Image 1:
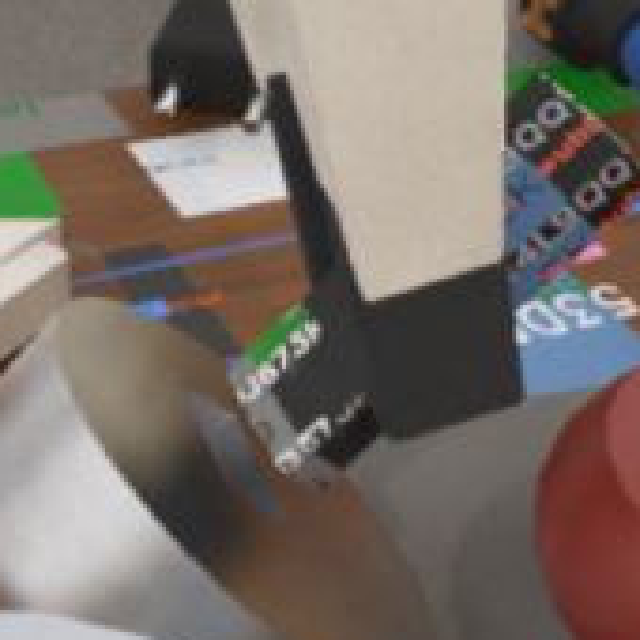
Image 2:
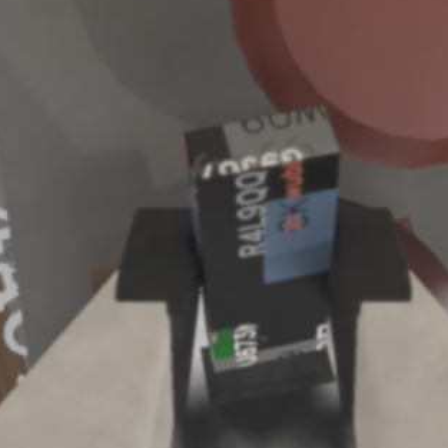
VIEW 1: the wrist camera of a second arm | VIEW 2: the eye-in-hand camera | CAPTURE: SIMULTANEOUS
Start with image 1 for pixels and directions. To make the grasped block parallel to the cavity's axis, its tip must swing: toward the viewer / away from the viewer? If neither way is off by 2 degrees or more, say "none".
none
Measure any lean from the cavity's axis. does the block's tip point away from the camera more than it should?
no
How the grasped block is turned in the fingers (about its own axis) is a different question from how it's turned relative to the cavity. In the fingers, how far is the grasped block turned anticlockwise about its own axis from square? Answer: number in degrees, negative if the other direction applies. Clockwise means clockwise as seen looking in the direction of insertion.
+13
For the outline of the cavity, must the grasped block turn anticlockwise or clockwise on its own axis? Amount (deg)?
2 degrees clockwise
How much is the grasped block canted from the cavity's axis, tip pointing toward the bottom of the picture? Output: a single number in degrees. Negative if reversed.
-1
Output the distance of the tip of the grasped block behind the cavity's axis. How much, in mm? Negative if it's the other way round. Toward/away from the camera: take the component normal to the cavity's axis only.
+1.3
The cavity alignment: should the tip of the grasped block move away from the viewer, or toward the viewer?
Toward
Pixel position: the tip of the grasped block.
(270, 432)
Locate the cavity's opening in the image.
(232, 451)
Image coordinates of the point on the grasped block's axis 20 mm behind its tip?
(397, 312)
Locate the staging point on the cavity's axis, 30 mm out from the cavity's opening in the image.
(419, 264)
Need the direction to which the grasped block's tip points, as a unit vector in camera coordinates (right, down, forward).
[-0.69, 0.66, 0.29]
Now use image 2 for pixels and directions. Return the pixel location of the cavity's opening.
(267, 364)
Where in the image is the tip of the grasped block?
(264, 340)
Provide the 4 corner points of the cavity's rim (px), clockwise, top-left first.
(199, 347), (321, 325), (336, 381), (209, 405)
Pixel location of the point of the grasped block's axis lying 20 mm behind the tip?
(263, 270)
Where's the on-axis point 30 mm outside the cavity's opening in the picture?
(267, 266)
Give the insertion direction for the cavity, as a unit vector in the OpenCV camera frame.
[0.00, 0.61, 0.79]
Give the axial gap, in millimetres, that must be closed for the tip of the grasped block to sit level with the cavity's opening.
4.4 mm
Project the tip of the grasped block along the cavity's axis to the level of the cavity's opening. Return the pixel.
(264, 352)
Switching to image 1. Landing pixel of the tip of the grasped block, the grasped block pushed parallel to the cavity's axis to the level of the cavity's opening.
(244, 457)
